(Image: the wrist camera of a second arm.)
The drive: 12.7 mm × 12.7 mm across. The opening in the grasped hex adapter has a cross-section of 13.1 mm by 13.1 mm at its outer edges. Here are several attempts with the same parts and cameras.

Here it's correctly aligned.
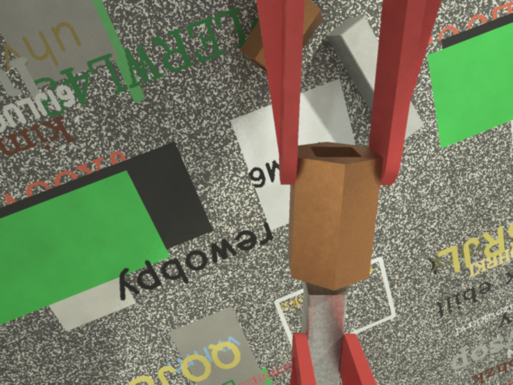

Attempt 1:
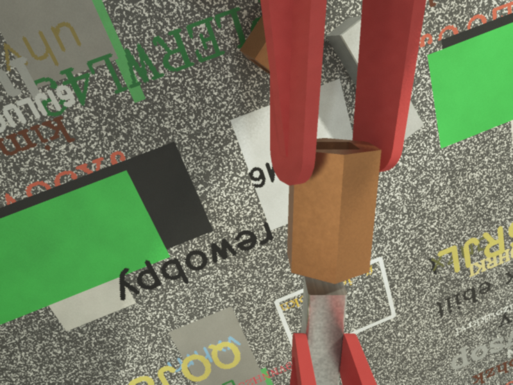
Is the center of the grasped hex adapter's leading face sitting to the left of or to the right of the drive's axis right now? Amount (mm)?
left, 0.2 mm

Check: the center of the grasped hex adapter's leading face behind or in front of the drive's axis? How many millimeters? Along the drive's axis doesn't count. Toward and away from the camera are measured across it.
0.0 mm

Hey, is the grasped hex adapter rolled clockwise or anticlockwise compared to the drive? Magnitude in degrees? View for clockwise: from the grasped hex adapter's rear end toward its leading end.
anticlockwise, 1°

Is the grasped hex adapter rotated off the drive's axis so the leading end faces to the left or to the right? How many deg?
right, 1°
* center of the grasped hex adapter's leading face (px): (326, 262)

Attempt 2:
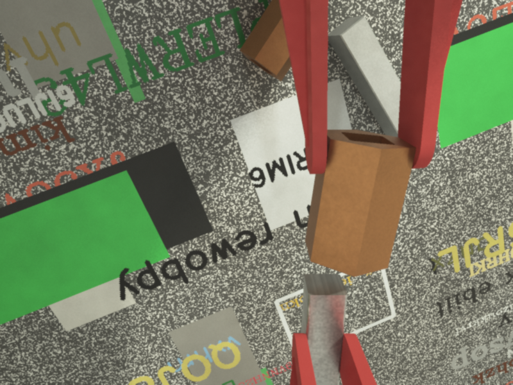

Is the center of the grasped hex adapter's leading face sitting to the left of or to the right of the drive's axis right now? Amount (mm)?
right, 5.5 mm

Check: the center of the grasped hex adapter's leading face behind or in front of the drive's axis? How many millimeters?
behind, 2.2 mm

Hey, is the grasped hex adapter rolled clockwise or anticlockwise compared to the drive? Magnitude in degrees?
0°

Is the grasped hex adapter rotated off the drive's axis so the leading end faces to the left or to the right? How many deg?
left, 5°
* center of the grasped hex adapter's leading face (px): (344, 254)

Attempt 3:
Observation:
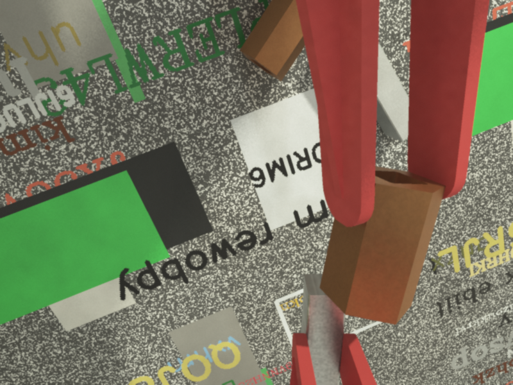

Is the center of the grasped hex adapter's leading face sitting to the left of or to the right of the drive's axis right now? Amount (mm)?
right, 12.8 mm

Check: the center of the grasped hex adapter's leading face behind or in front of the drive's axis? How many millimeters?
in front, 7.2 mm

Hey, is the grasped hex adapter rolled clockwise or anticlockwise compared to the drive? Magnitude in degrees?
anticlockwise, 21°

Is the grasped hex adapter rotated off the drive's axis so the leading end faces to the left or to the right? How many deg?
left, 7°
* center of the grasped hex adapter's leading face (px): (364, 297)

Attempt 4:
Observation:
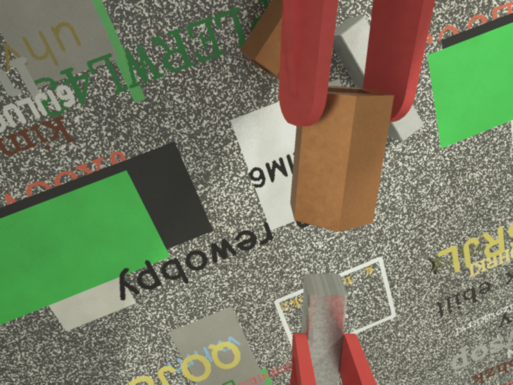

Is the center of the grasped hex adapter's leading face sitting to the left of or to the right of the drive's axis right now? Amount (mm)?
left, 0.3 mm

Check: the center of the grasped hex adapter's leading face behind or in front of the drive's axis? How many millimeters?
behind, 4.0 mm

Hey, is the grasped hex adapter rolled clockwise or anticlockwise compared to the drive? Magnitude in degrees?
anticlockwise, 1°

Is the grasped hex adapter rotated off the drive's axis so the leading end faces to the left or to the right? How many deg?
left, 2°
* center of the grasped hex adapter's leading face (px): (329, 213)

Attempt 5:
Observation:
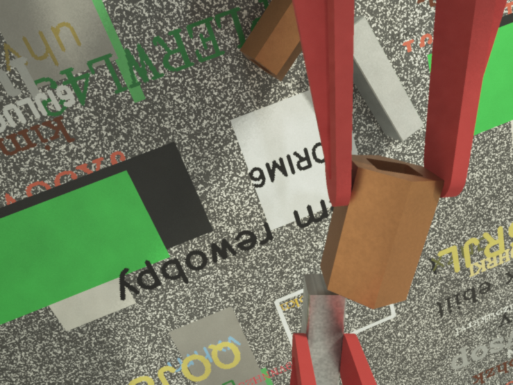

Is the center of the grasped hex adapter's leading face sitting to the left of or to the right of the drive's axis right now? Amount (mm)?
right, 11.3 mm

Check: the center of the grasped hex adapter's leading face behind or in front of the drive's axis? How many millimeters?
in front, 2.7 mm

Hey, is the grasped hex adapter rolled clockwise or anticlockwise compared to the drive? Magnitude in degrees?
0°

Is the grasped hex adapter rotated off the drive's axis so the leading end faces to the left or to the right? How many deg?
left, 8°
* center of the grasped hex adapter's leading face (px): (360, 283)

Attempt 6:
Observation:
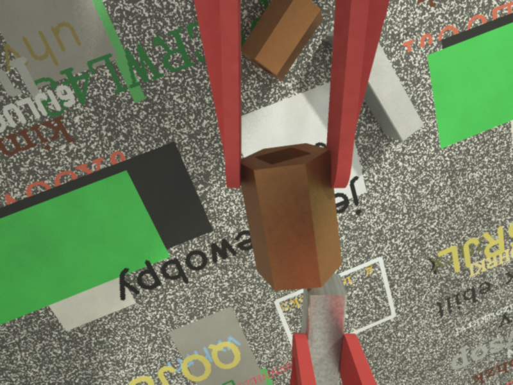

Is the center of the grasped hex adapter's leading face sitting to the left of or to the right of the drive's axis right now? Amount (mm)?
left, 8.9 mm

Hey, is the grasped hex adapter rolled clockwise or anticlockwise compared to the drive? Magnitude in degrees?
anticlockwise, 23°

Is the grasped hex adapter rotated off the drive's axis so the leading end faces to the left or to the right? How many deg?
right, 10°
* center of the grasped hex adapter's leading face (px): (298, 268)

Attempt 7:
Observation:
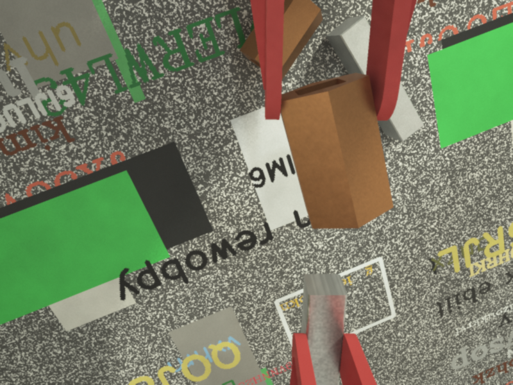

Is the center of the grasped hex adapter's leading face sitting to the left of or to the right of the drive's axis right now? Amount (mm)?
right, 5.2 mm

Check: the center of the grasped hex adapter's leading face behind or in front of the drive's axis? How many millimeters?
behind, 1.2 mm

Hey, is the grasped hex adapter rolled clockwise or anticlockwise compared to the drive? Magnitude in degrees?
0°

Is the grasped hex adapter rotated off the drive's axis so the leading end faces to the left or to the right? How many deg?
right, 16°
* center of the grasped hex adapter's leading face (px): (347, 209)
